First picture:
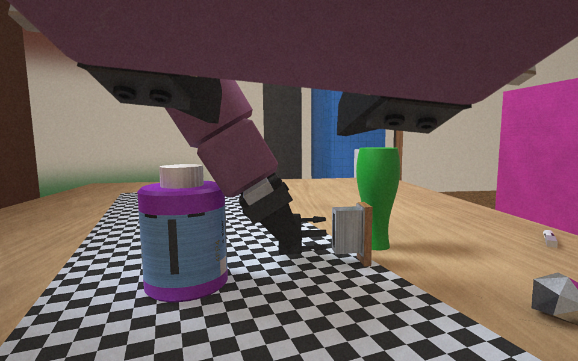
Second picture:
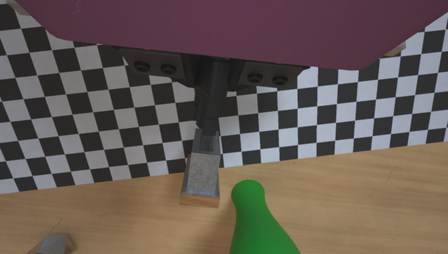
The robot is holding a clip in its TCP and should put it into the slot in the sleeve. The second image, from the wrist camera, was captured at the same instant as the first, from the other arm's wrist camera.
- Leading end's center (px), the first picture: (325, 233)
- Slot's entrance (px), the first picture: (333, 230)
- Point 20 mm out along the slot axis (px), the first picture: (306, 231)
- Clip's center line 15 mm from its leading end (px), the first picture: (305, 233)
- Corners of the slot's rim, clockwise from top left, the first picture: (332, 212), (334, 214), (334, 248), (332, 245)
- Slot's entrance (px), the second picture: (206, 140)
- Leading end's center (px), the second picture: (202, 127)
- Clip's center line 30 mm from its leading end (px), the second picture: (211, 64)
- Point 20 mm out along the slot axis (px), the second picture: (212, 101)
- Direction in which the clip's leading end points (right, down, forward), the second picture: [-0.16, 0.93, 0.33]
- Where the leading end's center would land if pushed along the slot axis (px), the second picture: (201, 139)
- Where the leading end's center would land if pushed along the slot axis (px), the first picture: (334, 232)

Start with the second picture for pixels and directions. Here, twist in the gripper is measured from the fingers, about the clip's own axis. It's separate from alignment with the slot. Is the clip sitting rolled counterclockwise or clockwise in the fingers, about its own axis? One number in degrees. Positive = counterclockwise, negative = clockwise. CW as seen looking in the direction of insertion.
19.4

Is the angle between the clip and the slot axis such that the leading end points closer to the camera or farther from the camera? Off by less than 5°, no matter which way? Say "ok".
ok

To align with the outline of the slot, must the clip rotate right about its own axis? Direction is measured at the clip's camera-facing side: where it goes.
No

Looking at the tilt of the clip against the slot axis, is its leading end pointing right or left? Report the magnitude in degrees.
Left, 0.5°

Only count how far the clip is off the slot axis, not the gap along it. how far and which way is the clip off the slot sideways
2.8 mm left

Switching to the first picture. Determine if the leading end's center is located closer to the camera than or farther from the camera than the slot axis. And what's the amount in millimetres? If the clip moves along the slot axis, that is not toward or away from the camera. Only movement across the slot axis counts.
Closer, 2.4 mm

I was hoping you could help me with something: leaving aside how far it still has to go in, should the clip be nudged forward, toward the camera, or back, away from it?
back
